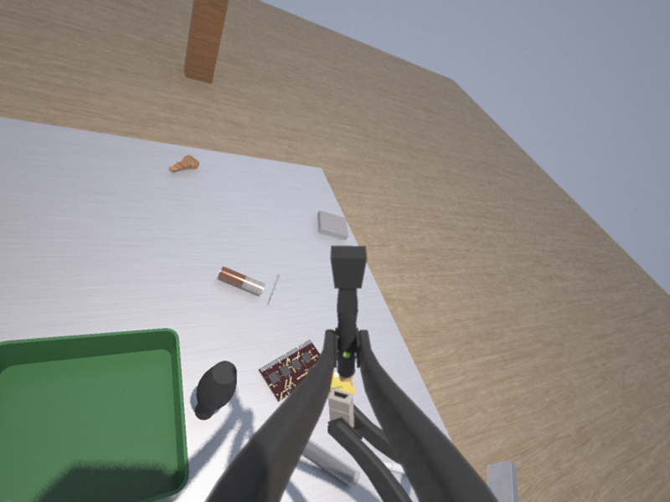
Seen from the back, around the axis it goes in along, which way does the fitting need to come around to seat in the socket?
Clockwise
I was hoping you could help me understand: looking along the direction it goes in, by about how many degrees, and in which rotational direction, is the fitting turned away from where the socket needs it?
19° counterclockwise
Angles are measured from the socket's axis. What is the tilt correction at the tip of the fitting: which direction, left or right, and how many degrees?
Right, 2°
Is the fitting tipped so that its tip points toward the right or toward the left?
Its tip points toward the left.
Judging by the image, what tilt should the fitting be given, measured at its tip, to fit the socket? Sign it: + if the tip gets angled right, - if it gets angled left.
2°
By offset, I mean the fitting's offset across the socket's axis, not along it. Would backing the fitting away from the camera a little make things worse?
No
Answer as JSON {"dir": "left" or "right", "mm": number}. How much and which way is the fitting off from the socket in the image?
{"dir": "right", "mm": 2.6}
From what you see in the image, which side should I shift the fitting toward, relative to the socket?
The left
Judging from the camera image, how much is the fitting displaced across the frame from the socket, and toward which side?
2.6 mm toward the right
